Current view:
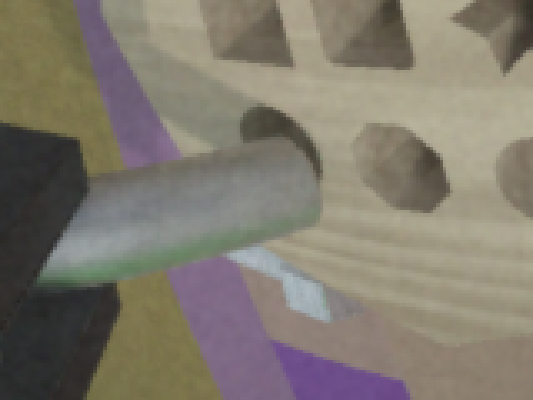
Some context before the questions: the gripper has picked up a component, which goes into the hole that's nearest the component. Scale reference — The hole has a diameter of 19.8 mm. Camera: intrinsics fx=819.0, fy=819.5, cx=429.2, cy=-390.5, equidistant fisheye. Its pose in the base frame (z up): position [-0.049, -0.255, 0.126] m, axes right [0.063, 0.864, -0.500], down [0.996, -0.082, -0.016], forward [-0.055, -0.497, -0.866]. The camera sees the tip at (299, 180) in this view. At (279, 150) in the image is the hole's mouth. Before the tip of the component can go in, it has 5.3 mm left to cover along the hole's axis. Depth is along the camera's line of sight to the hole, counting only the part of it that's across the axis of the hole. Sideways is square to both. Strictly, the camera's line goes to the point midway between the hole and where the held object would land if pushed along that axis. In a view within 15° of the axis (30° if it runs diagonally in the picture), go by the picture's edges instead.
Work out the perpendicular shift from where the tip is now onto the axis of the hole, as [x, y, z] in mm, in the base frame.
[-0.7, -8.7, 0.0]
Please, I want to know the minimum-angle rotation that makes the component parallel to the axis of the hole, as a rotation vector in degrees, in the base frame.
[-22, 4, 0]
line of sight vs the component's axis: 68°
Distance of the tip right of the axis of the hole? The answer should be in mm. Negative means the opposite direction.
6.7
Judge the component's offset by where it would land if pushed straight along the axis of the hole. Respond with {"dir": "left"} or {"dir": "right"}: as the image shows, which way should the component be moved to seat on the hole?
{"dir": "left"}
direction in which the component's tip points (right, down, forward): [0.79, 0.06, 0.60]
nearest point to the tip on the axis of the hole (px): (261, 162)
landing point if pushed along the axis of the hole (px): (317, 166)
